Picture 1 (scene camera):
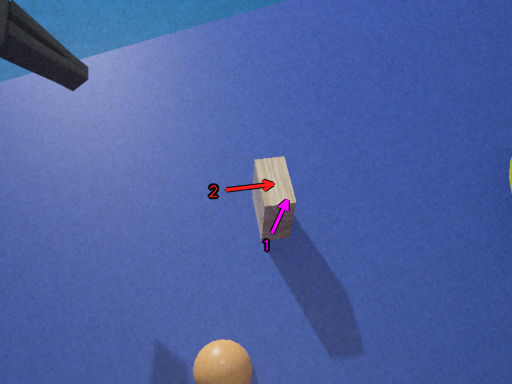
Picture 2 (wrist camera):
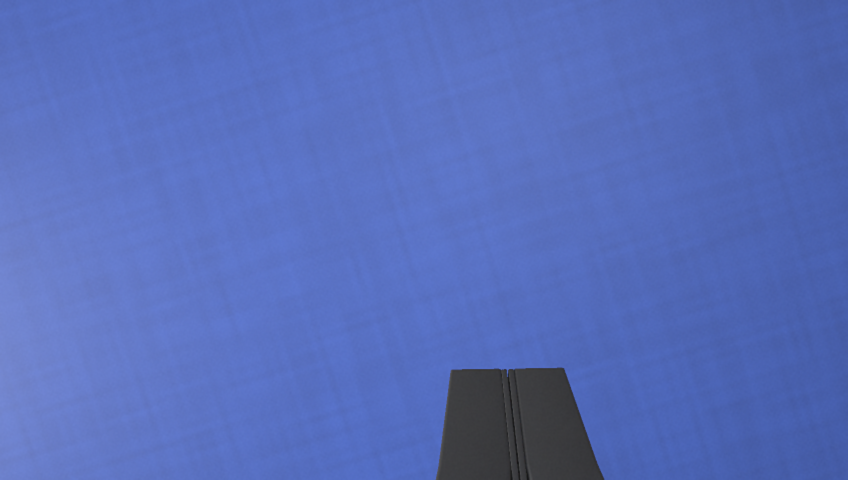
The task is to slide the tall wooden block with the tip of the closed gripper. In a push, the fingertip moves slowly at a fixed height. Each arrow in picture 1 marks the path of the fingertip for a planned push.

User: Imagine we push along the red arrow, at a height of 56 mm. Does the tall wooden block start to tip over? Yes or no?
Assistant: Yes
